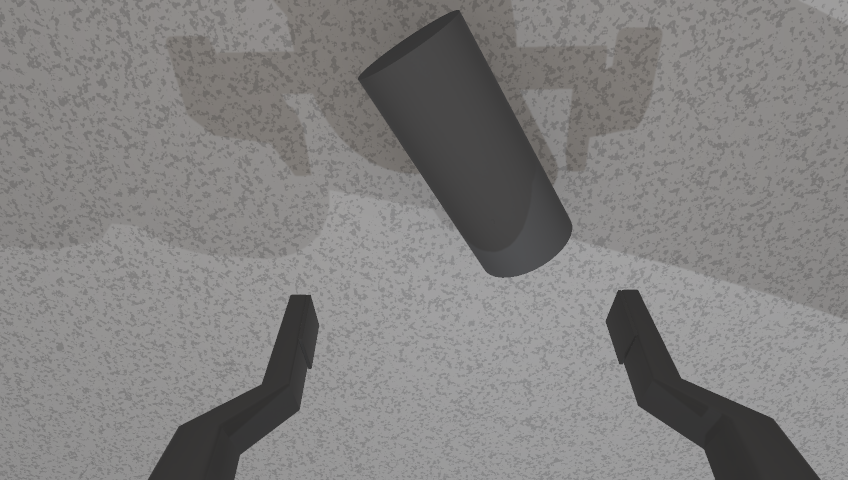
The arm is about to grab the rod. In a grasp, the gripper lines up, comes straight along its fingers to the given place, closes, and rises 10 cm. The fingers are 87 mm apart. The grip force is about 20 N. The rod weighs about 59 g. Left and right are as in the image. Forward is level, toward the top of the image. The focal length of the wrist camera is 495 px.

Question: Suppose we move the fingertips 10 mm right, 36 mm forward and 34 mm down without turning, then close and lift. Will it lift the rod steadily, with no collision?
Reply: Yes.

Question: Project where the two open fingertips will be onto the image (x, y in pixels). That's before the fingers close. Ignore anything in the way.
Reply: [353, 152] and [627, 147]

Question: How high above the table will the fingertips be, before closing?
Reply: 12 mm
